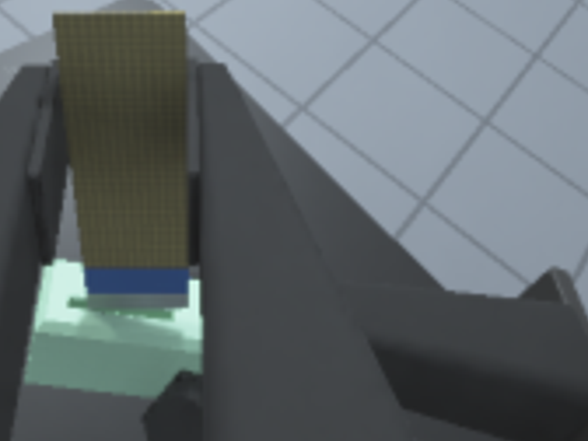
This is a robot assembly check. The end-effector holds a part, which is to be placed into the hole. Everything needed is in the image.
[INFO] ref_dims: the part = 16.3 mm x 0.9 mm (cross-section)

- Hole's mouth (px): [121, 308]
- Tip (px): [138, 306]
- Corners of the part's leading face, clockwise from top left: [88, 304], [189, 303], [189, 308], [87, 309]
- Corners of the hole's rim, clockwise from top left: [69, 296], [173, 310], [173, 320], [68, 306]
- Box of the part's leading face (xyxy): [87, 303, 189, 309]
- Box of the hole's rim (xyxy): [68, 296, 173, 320]
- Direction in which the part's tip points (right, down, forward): [0.00, 0.81, 0.59]
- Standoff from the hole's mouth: 2.0 mm
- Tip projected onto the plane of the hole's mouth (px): [136, 314]
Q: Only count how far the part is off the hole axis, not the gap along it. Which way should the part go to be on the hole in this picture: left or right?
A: left
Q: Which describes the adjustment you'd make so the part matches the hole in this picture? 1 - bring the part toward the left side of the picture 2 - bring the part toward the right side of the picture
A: 1
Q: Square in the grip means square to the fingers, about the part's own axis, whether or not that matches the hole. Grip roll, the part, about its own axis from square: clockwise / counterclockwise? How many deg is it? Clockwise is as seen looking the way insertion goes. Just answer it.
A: 0°
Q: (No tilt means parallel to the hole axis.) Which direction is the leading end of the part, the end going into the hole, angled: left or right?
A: right
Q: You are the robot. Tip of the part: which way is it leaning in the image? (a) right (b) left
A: a
